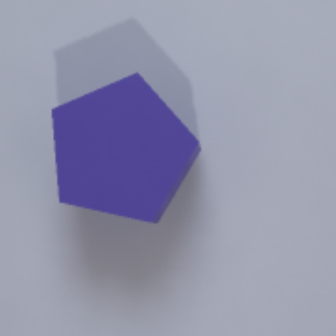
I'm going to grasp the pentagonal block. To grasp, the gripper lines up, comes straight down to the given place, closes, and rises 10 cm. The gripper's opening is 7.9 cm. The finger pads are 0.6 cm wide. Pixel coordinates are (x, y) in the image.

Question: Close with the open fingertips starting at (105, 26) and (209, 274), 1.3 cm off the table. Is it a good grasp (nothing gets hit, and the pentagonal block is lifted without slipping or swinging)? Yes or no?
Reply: Yes
